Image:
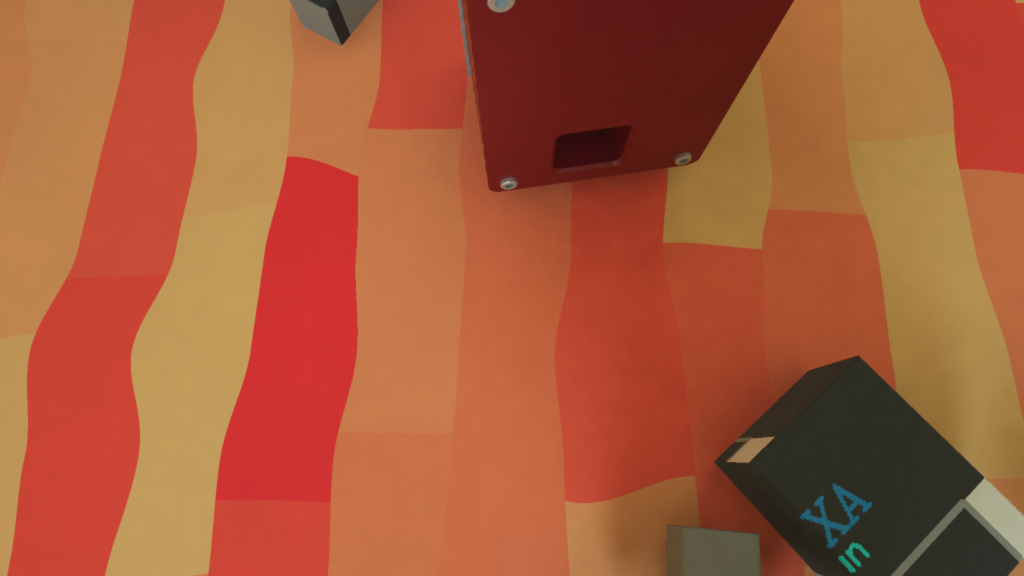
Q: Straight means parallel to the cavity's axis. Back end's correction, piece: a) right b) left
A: a

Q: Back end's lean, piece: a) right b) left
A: b

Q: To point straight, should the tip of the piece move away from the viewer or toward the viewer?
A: toward

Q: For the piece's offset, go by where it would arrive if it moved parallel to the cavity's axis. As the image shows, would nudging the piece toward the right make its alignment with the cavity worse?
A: Yes

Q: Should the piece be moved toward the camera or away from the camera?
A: toward the camera
